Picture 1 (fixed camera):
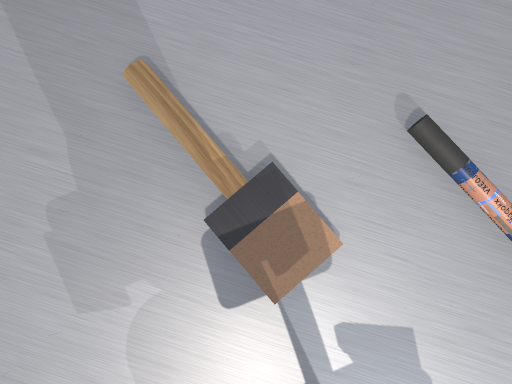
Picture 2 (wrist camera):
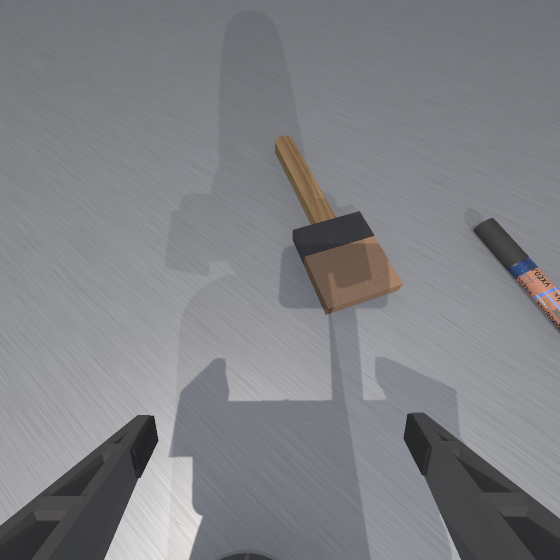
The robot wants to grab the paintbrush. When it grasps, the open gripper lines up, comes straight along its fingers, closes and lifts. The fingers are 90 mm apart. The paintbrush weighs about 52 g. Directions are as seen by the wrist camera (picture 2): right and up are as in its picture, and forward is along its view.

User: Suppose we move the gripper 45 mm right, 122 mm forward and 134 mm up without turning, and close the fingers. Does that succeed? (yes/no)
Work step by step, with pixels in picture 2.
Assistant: Open fingertips: (280, 179) and (393, 178)
Their height above the table: 31 mm
Way in: clear.
Between the pads: nothing. They close 20 mm to the side of it.
Answer: no
